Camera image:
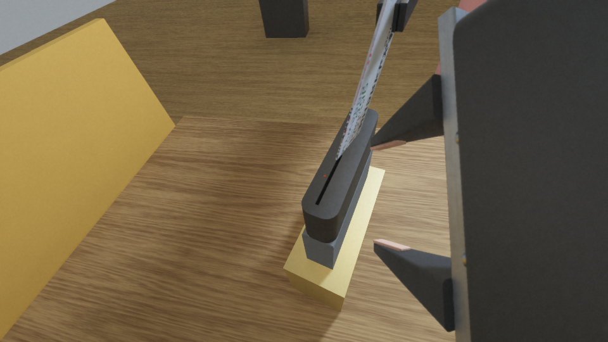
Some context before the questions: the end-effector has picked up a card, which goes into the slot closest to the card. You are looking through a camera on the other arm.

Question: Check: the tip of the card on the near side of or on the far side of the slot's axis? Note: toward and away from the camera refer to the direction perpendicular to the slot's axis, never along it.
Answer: near side
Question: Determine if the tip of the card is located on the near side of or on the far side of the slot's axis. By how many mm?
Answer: near side, 4.6 mm
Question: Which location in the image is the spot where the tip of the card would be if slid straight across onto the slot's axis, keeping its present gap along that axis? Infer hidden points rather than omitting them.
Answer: (329, 138)
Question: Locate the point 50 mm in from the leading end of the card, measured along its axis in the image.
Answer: (375, 63)
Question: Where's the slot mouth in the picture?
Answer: (329, 177)
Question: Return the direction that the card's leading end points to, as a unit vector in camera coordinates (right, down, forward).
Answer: [-0.18, 0.81, 0.55]
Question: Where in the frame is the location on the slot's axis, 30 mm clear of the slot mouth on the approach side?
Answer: (329, 153)
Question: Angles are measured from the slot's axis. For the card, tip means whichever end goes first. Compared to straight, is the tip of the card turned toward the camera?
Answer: Yes
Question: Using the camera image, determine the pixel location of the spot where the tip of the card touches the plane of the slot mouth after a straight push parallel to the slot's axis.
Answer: (345, 183)
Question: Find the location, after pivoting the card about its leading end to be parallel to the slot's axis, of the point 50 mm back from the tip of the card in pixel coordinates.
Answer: (355, 72)
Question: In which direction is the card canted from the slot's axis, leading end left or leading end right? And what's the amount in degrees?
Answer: left, 13°
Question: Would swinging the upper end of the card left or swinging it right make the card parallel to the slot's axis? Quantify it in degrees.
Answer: left, 13°
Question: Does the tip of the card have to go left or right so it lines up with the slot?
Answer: left
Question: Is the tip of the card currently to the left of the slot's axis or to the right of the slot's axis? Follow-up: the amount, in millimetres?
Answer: right, 13.1 mm
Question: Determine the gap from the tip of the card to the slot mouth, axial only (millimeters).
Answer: 44.4 mm
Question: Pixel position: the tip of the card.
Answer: (349, 144)
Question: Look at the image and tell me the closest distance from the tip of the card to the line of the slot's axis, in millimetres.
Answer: 13.8 mm
